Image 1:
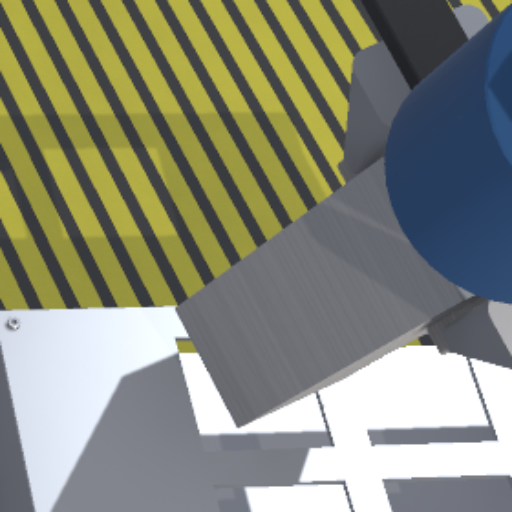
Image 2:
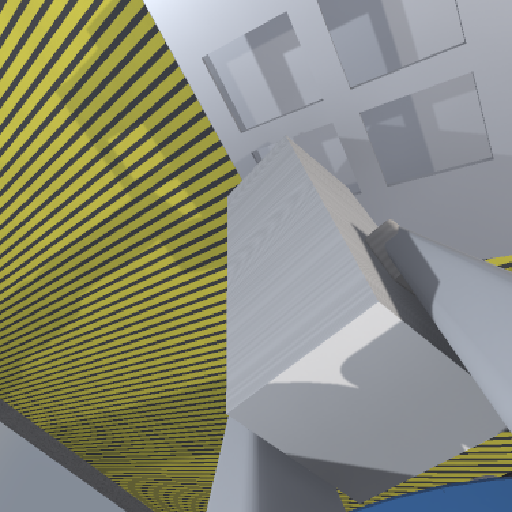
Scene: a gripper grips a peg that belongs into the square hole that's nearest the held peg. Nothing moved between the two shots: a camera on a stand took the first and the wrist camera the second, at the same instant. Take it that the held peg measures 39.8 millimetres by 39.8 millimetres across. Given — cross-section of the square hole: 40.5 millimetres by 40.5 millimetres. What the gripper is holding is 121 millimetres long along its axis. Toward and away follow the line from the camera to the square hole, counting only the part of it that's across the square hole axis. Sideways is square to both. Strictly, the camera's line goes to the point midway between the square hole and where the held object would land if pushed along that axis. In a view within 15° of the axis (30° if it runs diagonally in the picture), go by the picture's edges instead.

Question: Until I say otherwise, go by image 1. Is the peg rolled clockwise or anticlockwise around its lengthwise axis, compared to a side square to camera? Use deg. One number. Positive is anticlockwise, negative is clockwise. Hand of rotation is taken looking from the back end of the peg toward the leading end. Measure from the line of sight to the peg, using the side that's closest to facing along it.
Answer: -7.0
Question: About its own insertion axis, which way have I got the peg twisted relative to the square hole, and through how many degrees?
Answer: Counterclockwise, through 23.0 degrees.
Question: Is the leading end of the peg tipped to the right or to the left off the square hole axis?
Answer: Left
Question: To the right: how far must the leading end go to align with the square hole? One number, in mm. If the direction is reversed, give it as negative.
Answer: 5.3
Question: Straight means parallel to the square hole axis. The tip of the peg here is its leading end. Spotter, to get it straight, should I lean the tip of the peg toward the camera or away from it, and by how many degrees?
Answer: Toward the camera, 10.4°
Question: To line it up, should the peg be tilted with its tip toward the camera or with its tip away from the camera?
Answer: Tilt it 10.4° with its tip toward the camera.
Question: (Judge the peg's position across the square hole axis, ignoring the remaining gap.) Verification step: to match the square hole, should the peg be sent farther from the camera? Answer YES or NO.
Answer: NO
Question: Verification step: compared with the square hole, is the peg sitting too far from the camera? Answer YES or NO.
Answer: YES
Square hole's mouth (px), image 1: [253, 391]
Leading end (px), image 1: [259, 344]
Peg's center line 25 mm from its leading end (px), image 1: [299, 318]
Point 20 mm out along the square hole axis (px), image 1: [274, 354]
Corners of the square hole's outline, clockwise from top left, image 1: [174, 337], [301, 333], [335, 447], [204, 451]
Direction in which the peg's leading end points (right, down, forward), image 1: [-0.23, 0.30, 0.92]
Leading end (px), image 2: [286, 191]
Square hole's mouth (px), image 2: [305, 172]
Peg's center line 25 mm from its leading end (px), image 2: [294, 213]
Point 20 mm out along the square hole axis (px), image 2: [302, 195]
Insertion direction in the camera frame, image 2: [0.32, -0.58, 0.75]
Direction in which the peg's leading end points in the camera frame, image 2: [0.12, -0.40, 0.91]
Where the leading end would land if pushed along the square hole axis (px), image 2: [289, 177]
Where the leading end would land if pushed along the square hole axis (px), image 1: [246, 367]
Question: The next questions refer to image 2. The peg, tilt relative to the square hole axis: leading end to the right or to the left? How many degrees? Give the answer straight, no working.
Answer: Left, 11.8°
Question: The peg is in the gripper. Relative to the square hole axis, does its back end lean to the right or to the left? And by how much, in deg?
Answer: Right, 11.8°
